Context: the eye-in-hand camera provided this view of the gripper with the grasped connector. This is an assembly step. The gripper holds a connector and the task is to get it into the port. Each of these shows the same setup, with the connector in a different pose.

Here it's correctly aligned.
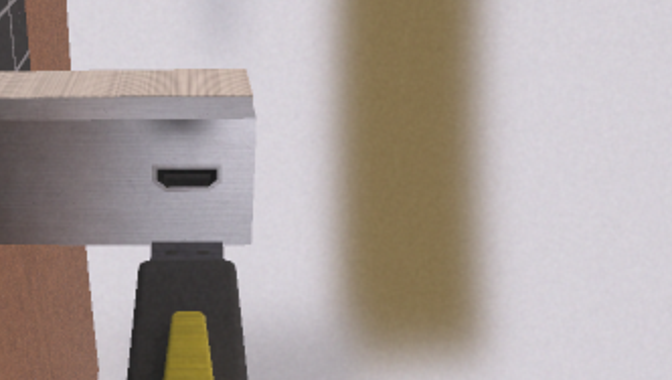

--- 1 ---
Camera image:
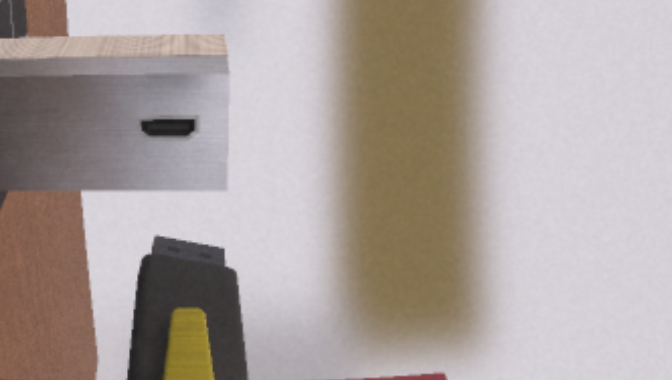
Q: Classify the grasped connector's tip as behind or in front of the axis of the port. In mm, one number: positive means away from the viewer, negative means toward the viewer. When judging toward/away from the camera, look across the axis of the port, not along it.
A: 2.8
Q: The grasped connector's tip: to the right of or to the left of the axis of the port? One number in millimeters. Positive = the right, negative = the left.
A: 5.0
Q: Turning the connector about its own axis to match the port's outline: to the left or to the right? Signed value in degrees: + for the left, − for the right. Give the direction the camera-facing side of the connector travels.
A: 13
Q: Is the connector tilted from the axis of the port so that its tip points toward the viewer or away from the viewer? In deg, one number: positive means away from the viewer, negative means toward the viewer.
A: 1
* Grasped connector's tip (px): x=187, y=250

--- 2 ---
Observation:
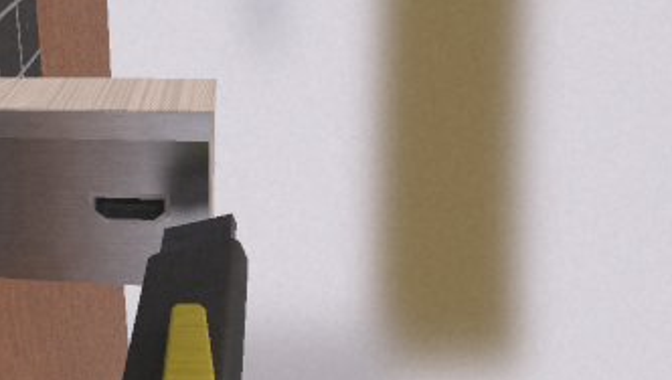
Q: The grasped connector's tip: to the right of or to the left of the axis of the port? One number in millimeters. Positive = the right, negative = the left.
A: 14.9
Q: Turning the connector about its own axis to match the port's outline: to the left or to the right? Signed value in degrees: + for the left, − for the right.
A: -20
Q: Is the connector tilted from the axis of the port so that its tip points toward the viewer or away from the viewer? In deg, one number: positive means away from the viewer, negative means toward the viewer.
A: -9
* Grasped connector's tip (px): x=201, y=228

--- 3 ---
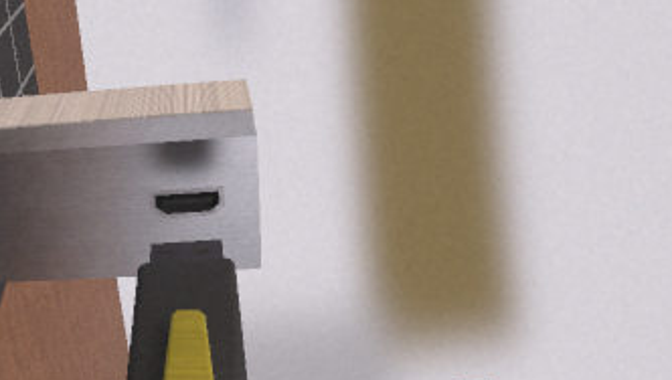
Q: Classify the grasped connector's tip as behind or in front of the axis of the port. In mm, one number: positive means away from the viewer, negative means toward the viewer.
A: 0.0
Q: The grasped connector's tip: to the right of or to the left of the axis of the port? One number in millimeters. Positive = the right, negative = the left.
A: 0.0
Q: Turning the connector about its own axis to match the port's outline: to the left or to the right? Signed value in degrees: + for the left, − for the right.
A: 0
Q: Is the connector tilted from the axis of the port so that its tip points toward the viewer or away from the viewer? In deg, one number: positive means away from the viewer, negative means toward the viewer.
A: 0
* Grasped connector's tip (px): x=187, y=250
